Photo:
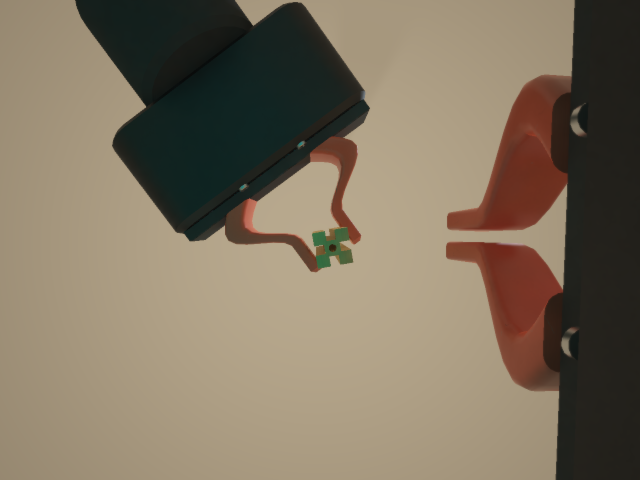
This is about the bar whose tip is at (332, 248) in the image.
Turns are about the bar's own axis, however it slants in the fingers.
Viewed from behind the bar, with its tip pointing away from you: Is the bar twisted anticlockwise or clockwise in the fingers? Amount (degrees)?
anticlockwise, 26.1°

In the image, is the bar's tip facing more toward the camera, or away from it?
toward
